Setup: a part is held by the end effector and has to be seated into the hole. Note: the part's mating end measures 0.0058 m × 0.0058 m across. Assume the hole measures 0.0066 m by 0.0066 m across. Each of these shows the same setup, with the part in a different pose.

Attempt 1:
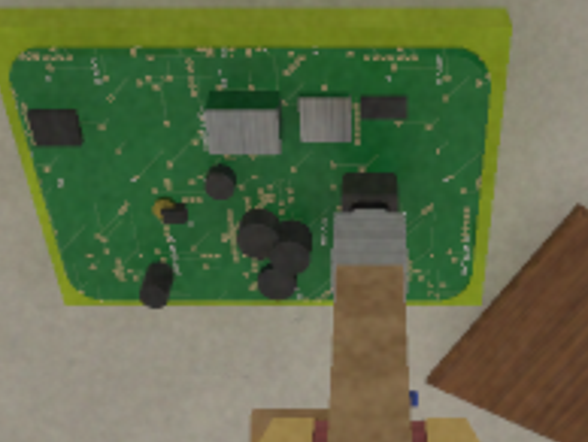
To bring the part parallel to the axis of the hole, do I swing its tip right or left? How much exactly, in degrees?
0°

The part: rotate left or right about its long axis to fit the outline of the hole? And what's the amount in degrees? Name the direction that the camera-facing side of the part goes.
0°

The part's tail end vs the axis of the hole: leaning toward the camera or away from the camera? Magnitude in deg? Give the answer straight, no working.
0°

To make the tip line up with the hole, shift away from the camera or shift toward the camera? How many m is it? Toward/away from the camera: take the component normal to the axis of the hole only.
0.0000 m

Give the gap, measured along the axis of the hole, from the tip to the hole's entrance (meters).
0.0011

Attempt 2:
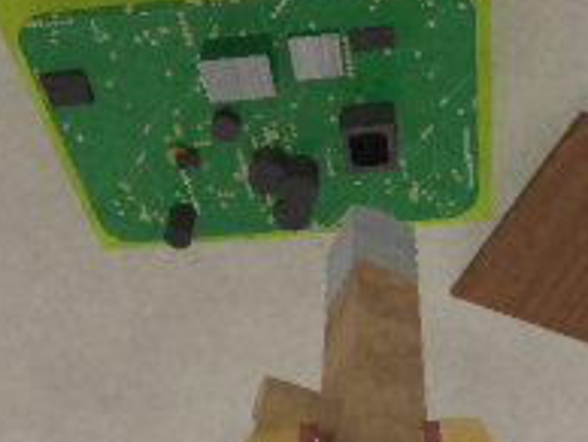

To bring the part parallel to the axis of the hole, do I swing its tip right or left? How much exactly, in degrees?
1° right

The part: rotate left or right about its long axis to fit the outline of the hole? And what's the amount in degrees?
30° left

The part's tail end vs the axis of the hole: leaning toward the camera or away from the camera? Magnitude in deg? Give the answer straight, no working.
7° toward

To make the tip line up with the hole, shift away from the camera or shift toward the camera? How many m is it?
0.0038 m toward

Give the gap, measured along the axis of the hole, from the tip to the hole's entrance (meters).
0.0144

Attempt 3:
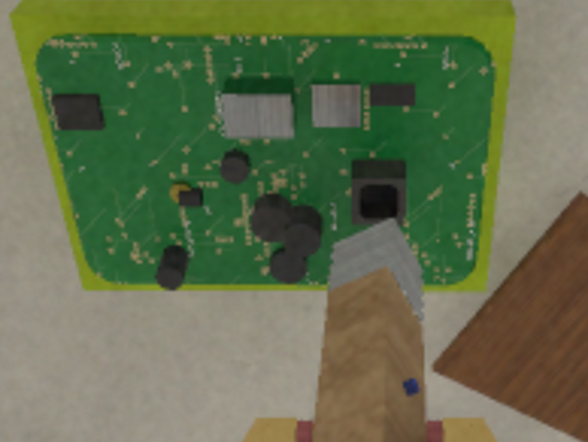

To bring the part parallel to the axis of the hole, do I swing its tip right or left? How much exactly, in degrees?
1° left

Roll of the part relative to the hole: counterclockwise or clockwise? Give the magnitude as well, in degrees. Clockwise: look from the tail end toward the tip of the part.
28° counterclockwise

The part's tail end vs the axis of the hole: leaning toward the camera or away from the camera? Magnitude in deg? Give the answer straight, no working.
3° toward

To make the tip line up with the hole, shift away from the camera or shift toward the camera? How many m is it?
0.0025 m toward

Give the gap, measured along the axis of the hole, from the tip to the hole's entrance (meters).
0.0078

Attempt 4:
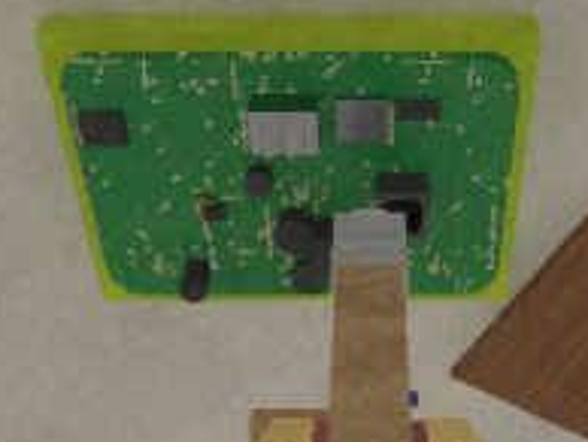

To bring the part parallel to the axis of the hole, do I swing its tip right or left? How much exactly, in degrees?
0°

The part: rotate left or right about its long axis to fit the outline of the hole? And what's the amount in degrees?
0°

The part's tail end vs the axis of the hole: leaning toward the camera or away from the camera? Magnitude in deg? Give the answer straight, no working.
0°

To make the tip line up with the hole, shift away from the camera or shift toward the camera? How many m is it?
0.0032 m away

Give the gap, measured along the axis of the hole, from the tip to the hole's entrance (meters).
0.0067

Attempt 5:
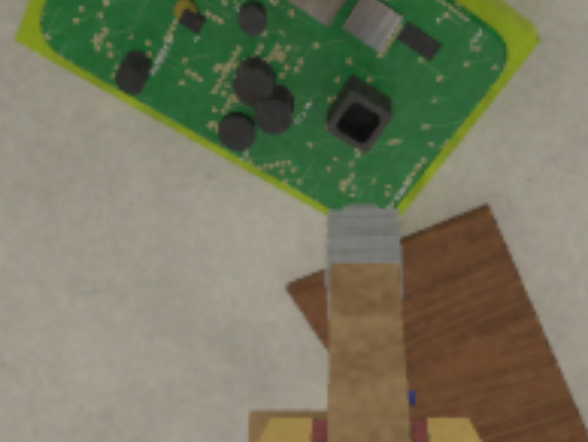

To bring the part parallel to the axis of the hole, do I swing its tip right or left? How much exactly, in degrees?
1° right

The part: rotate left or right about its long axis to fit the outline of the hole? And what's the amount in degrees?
34° right

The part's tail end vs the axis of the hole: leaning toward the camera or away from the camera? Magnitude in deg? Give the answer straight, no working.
1° away

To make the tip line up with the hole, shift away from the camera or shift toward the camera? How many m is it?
0.0027 m toward

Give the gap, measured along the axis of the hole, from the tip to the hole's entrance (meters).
0.0277

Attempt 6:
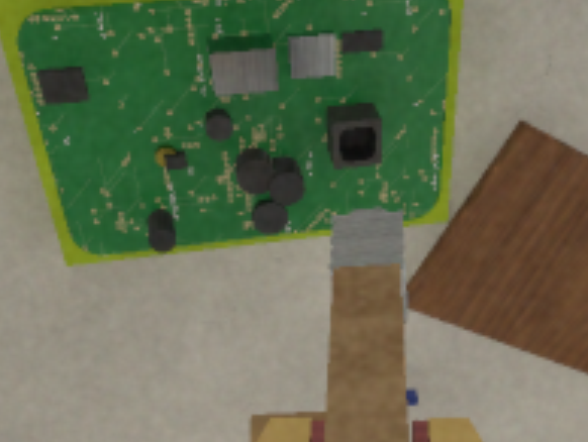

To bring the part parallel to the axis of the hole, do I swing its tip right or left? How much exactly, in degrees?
11° left

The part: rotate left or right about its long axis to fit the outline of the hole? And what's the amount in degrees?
4° right

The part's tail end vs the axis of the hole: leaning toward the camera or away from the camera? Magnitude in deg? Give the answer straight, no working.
4° toward

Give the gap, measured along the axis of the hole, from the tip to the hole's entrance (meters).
0.0259

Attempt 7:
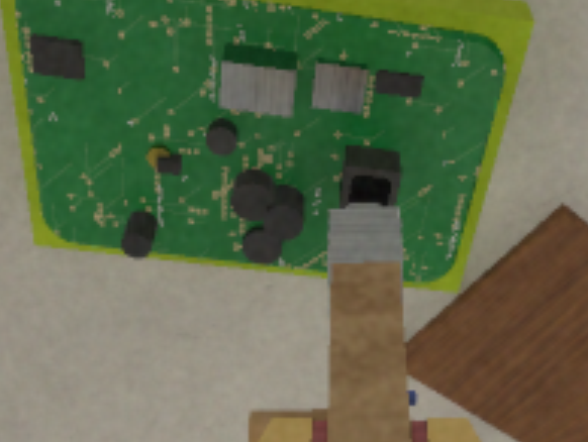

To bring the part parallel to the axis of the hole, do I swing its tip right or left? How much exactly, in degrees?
0°

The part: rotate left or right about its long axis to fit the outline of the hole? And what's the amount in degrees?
9° right

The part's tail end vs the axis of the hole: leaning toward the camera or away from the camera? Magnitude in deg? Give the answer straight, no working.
0°

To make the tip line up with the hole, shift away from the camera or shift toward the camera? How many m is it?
0.0018 m toward

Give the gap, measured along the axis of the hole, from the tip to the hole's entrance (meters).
0.0041

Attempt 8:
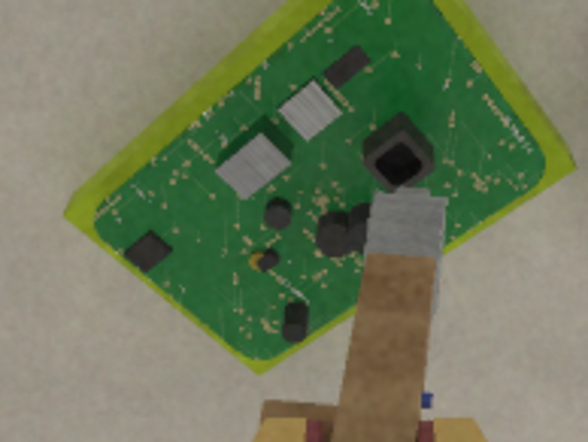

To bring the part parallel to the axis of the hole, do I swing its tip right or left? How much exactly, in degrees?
7° left

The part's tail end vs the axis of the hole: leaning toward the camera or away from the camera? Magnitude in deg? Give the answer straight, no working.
5° away

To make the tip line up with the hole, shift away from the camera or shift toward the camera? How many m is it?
0.0006 m toward

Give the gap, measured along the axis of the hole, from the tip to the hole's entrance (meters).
0.0108
